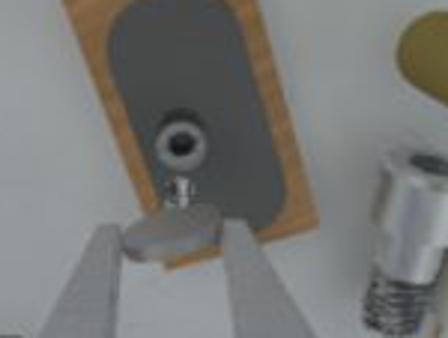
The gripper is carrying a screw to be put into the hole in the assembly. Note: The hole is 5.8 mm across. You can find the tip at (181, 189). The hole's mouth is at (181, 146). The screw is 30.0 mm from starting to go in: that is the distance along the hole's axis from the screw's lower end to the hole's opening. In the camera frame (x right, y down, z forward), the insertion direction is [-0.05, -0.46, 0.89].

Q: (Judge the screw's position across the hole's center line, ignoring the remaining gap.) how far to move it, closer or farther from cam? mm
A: farther, 3.4 mm
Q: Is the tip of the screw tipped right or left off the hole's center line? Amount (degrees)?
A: Right, 5.5 degrees
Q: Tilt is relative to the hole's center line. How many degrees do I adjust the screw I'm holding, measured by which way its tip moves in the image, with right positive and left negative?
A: -5.5°
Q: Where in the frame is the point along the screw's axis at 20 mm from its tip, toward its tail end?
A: (169, 239)
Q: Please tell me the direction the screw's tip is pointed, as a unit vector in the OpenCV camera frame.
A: [0.05, -0.46, 0.89]
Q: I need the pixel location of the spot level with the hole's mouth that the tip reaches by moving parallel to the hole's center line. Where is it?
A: (180, 131)
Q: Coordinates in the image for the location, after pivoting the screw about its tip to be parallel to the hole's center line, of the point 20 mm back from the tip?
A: (181, 240)
